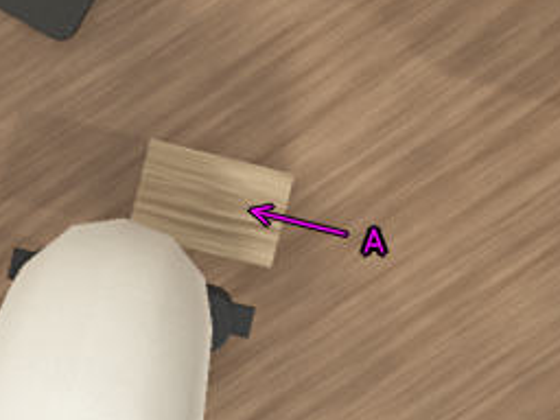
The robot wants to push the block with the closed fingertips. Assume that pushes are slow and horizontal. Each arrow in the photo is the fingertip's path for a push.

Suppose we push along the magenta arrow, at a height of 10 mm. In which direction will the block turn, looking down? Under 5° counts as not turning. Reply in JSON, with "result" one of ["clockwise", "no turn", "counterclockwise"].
{"result": "no turn"}
